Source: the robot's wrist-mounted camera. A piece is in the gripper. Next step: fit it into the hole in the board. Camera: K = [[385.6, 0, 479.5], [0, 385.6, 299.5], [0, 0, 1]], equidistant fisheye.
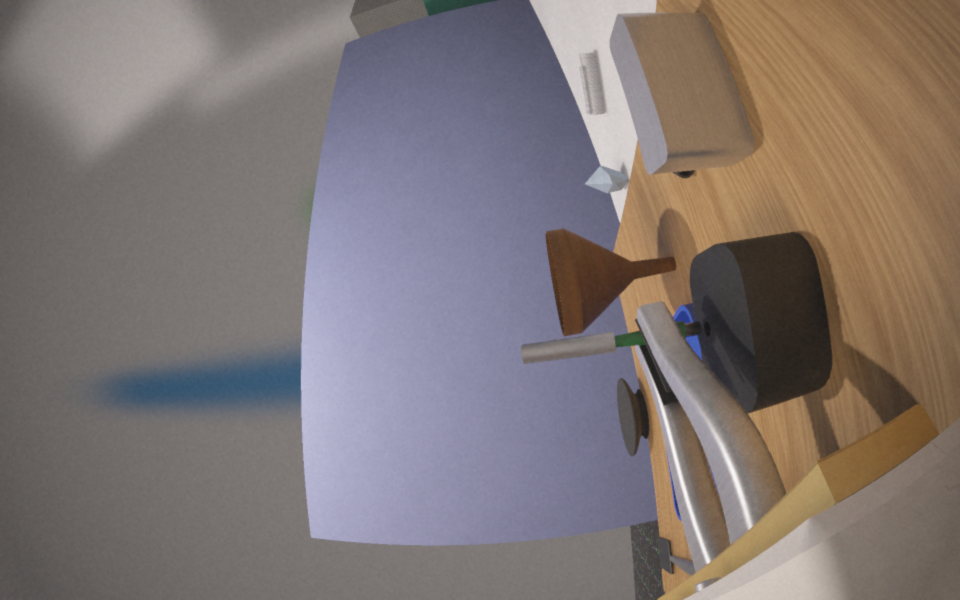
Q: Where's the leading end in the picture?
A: (699, 327)

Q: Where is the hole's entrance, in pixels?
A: (707, 328)

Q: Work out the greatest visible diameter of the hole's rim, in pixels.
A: 16 px

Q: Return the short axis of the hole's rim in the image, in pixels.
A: 6 px

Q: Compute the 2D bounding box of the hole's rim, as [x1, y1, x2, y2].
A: [704, 321, 710, 336]

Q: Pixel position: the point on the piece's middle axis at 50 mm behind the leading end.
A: (553, 350)

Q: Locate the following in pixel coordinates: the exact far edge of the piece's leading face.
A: (698, 328)

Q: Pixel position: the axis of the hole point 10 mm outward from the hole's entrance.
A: (680, 334)

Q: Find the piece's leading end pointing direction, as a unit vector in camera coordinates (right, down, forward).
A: [0.95, -0.15, -0.28]

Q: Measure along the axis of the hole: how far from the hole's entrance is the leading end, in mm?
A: 2 mm

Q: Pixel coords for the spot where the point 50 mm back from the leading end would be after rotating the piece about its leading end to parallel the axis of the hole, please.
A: (553, 355)

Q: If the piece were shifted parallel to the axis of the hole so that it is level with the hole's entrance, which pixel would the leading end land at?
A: (705, 326)

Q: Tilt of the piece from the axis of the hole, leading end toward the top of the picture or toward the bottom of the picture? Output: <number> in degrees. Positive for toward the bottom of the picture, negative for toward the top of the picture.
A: 2.0

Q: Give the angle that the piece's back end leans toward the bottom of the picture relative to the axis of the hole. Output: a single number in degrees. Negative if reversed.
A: -2.0

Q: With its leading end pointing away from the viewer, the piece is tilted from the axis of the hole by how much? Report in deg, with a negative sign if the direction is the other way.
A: -7.6

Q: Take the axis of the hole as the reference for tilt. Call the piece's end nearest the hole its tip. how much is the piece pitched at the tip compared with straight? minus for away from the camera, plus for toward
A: +7.6°

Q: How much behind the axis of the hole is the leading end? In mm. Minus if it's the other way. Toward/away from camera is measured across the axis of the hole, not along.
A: 1
